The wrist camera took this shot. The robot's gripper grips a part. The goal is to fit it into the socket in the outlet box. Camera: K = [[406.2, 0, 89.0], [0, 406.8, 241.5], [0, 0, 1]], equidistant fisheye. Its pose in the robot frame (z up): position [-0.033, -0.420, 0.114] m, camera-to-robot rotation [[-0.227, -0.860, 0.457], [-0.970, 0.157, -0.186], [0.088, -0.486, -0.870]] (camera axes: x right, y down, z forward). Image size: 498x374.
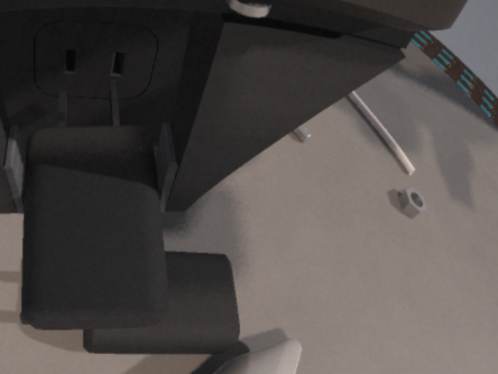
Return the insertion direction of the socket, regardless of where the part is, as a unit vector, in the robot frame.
[0.98, -0.19, 0.00]
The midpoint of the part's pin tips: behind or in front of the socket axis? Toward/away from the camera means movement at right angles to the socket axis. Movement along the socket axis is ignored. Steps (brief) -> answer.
Leading end at (87, 87), socket at (94, 62)
Gap along the axis ≈ 7.0 mm
Pushed straight in, it lands at (86, 71)
Its miss has a component of 7.9 px away from the viewer
Scale that way ≈ 2.94 px/mm
Offset = 7.9 / 2.94 = 2.7 mm
Final answer: behind
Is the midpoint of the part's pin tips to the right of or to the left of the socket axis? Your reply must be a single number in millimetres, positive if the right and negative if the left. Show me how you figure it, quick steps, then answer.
Leading end at (87, 87), socket at (94, 62)
Gap along the axis ≈ 7.0 mm
Pushed straight in, it lands at (86, 71)
Its miss has a component of 8.4 px to the left
Scale that way ≈ 3.76 px/mm
Offset = 8.4 / 3.76 = 2.2 mm
Final answer: -2.2
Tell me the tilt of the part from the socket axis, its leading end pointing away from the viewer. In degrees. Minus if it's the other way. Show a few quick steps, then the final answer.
Leading end at (87, 87)
50 mm back along its center line: (94, 279)
If it were straight, that would be at (96, 264)
The difference has a component of 17.9 px away from the viewer
At about 2.16 px/mm, that's 17.9 / 2.16 = 8.3 mm
Its back end leans asin(8.3 / 50) = 10° that way, so its leading end points toward the viewer
Final answer: -10
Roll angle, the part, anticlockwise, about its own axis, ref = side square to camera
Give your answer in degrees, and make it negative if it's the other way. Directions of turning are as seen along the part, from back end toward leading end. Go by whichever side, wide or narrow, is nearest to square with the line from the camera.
-1
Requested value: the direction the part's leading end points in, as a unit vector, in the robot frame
[0.97, -0.18, 0.17]
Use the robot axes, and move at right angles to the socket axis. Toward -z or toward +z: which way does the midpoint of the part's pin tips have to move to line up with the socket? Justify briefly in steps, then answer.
Move to the right ≈ 2.2 mm, along [-0.19, -0.97, 0.14]
Move away from the viewer ≈ -2.7 mm, along [-0.03, -0.14, -0.99]
z: 2.2 × 0.14 + -2.7 × -0.99 = 3.0 mm
Final answer: +z
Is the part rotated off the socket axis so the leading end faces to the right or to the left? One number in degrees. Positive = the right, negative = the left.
1
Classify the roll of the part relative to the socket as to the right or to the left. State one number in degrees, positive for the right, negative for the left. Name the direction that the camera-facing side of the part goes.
-6
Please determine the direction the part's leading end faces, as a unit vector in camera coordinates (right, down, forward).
[-0.03, -0.94, 0.33]
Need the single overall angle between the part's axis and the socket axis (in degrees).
10°
